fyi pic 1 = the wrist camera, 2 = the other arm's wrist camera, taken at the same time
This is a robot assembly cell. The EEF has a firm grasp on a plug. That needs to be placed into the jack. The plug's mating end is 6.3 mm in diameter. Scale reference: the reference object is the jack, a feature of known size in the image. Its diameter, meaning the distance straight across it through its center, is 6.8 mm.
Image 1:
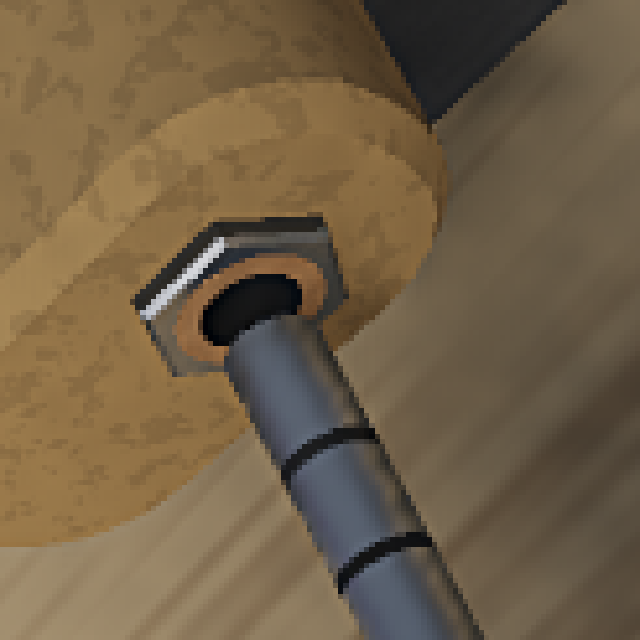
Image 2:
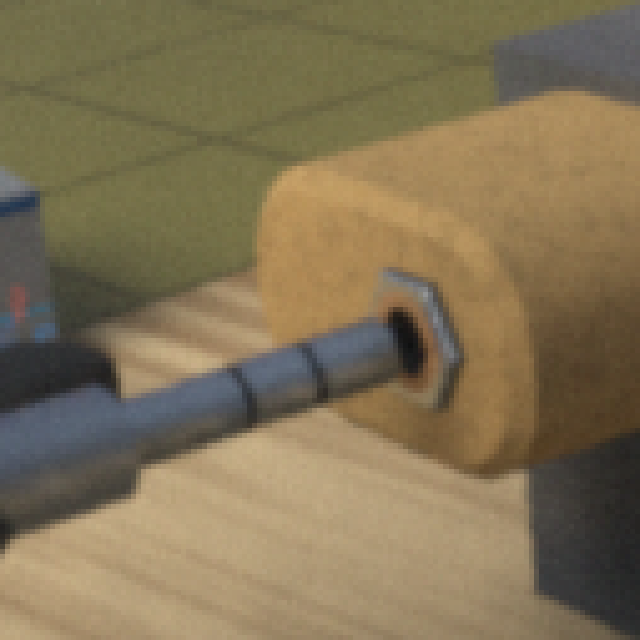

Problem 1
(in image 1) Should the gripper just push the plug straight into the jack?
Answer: Yes. It's lined up and straight, so guide it straight in.
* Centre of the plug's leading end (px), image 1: (265, 336)
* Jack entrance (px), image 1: (251, 310)
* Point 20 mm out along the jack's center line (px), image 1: (393, 580)
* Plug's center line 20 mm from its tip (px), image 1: (410, 612)
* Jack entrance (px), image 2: (406, 342)
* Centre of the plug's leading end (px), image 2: (387, 347)
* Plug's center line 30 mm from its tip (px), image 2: (108, 443)
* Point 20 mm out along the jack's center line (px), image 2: (225, 401)
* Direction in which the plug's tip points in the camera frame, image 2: [0.86, -0.25, 0.44]
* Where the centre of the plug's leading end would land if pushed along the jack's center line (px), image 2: (406, 341)
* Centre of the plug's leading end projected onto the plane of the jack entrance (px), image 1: (250, 308)

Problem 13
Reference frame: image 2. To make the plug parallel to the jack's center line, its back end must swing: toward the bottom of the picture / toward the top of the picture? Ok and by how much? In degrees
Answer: Up, 1°
